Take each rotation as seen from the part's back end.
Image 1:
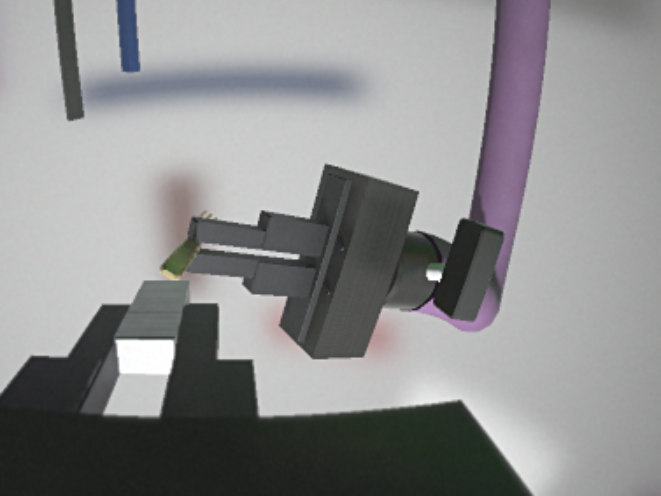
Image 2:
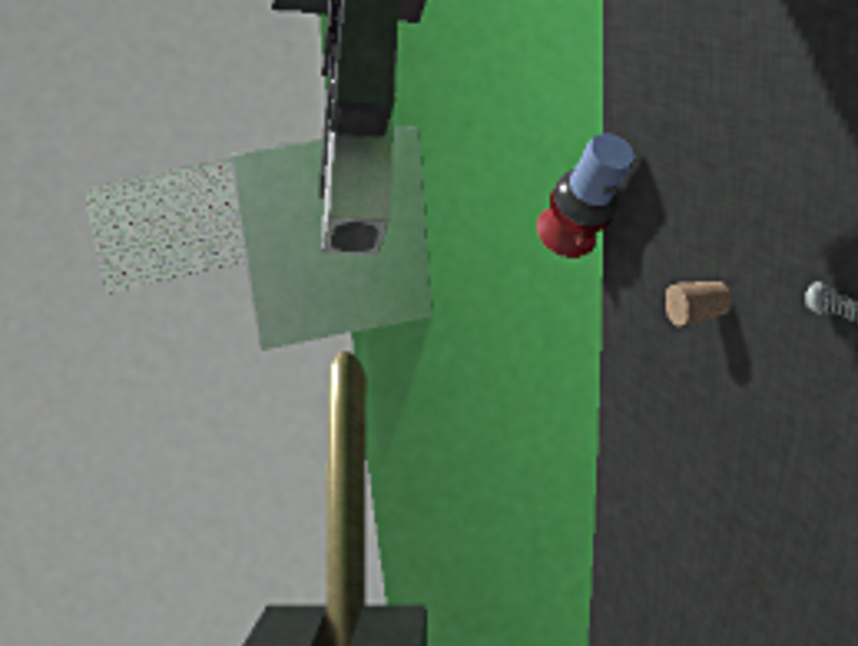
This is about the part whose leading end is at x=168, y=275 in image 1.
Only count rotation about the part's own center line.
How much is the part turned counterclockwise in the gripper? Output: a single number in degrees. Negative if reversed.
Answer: +19

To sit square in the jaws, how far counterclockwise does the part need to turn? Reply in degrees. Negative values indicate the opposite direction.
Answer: -19
